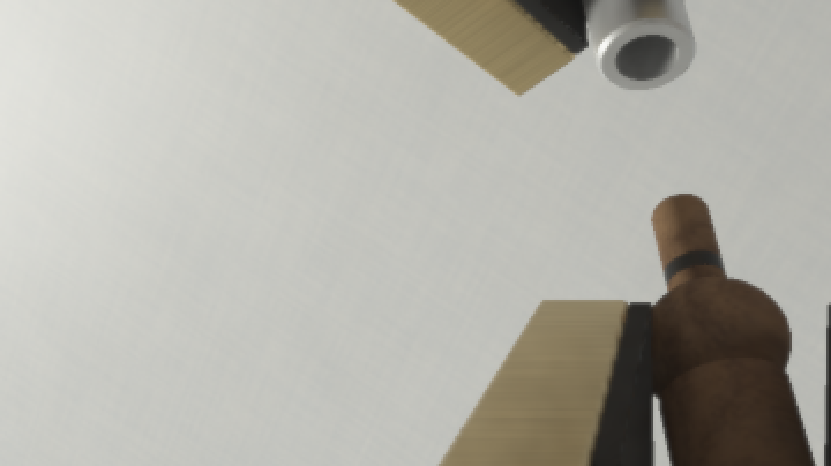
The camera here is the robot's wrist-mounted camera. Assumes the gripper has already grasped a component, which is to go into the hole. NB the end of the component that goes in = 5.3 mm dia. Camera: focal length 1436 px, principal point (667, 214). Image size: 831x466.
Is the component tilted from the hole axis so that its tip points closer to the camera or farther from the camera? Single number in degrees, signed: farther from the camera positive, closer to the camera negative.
0
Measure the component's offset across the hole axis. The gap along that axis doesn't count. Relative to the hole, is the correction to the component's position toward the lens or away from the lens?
Toward the lens
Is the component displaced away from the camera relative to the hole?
Yes
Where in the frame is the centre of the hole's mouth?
(647, 57)
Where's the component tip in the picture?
(679, 210)
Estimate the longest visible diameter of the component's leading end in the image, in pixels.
52 px
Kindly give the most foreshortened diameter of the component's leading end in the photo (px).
31 px
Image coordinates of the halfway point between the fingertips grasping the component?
(739, 393)
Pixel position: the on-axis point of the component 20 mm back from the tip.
(725, 397)
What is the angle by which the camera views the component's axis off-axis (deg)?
53°
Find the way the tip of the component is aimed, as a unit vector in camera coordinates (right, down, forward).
[-0.19, -0.78, 0.60]
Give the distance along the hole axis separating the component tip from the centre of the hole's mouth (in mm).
14.0 mm
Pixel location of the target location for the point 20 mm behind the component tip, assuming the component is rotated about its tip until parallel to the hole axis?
(725, 397)
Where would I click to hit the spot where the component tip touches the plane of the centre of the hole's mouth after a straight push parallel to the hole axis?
(651, 98)
